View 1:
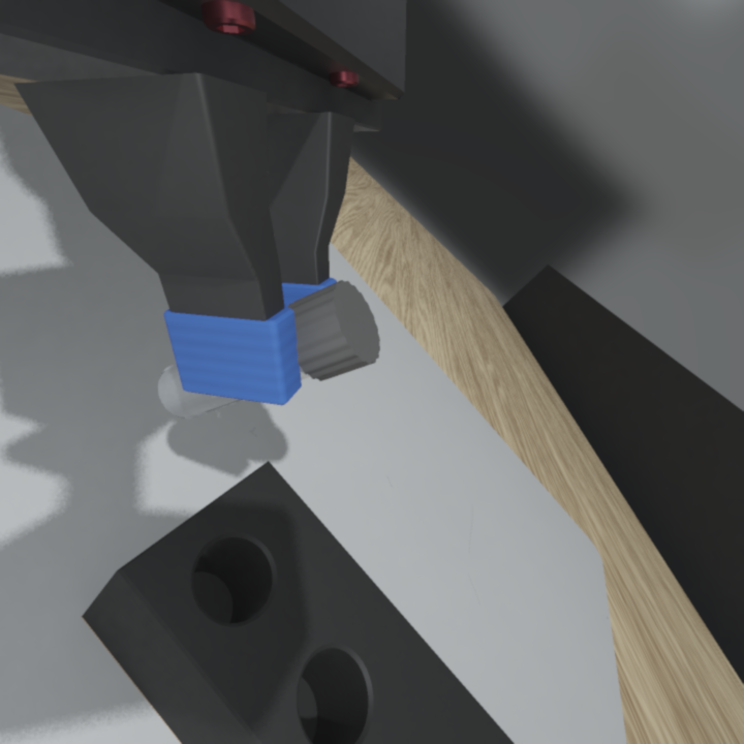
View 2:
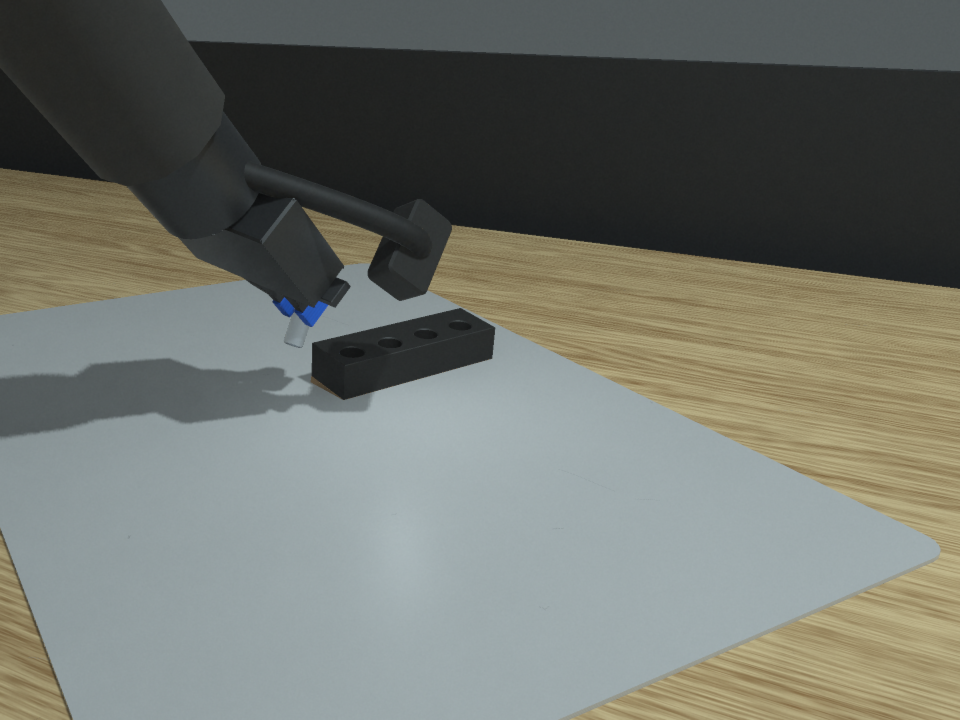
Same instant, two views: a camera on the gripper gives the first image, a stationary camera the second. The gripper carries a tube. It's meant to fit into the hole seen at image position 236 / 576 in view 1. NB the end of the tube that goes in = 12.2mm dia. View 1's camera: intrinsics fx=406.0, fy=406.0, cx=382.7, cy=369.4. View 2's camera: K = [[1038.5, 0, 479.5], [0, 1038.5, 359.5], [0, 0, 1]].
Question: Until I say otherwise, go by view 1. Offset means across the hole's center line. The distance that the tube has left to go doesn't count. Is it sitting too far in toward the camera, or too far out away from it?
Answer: Too far out away from it

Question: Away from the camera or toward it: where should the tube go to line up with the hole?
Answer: Toward it

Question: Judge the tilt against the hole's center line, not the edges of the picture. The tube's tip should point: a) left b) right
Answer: b

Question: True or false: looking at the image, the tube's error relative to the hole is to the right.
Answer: False
